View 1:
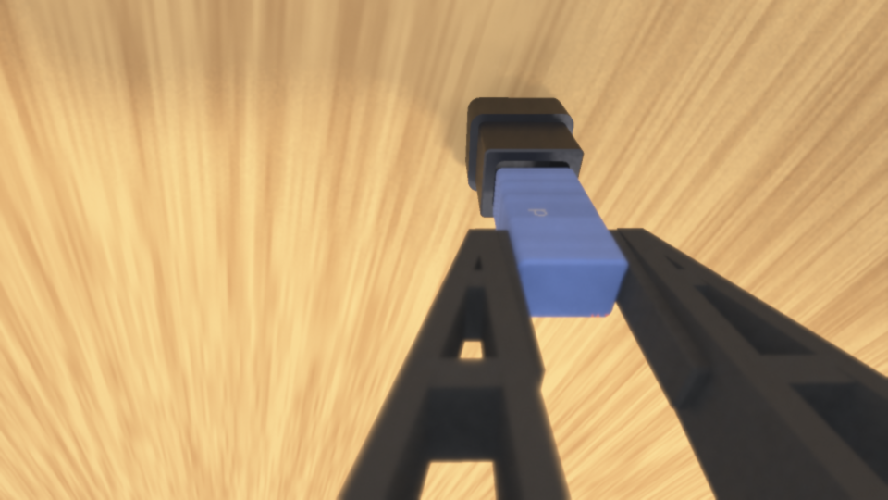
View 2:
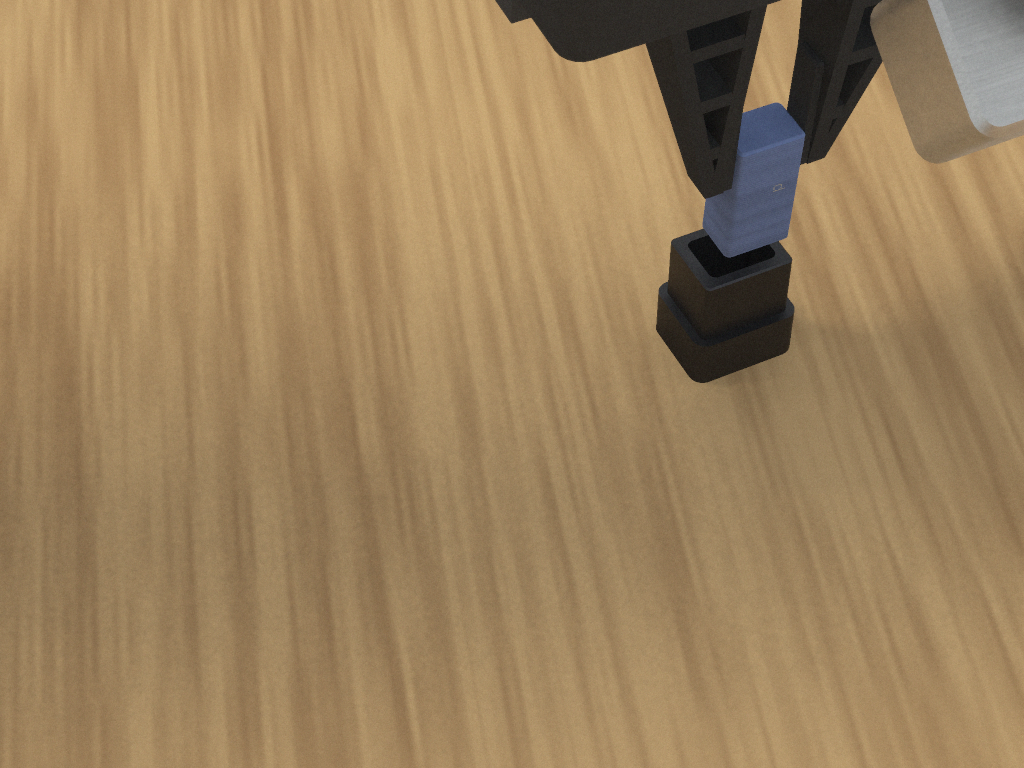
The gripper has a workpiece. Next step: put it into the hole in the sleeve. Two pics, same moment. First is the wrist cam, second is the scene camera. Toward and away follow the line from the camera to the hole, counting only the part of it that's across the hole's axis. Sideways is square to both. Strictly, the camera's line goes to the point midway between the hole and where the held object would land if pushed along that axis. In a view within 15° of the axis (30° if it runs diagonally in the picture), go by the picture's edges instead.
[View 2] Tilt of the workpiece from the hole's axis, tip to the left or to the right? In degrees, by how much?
Left, 2 degrees
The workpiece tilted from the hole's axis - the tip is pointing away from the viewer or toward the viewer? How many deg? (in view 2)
Away, 1 degree
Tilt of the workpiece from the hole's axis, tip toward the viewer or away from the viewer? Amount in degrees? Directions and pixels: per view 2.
Away, 1 degree
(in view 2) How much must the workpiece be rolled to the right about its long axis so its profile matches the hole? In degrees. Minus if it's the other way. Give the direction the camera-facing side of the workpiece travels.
0
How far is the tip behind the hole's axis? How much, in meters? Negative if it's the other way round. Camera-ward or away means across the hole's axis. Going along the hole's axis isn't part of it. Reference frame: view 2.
-0.0014
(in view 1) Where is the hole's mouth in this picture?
[529, 186]
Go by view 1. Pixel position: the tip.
[531, 192]
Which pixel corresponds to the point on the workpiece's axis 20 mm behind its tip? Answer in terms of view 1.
[552, 249]
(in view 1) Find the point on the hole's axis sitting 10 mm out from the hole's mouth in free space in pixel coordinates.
[538, 210]
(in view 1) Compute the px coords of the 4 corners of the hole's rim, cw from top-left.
[496, 161], [571, 161], [560, 209], [491, 209]
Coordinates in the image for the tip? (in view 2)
[744, 232]
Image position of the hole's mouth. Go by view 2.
[731, 249]
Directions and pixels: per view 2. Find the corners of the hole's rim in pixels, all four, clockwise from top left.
[685, 243], [750, 220], [778, 255], [712, 279]
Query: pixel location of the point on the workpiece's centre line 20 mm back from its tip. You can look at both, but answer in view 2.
[754, 164]
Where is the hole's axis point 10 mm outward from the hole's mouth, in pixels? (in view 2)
[734, 216]
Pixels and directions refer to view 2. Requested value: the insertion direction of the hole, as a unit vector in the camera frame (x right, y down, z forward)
[0.01, 0.66, 0.75]
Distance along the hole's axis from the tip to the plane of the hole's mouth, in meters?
0.0070 m
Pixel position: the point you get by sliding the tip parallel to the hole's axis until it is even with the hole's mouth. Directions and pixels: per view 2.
[742, 255]
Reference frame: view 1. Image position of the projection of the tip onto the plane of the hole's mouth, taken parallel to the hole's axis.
[525, 176]
